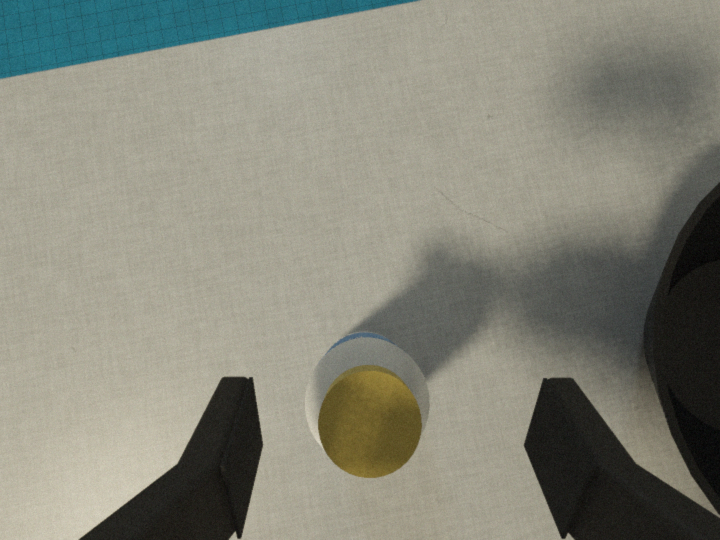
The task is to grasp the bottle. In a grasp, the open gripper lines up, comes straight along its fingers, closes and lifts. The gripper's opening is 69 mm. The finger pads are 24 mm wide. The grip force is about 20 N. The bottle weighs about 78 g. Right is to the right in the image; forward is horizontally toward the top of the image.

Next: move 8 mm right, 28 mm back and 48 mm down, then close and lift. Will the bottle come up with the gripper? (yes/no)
no
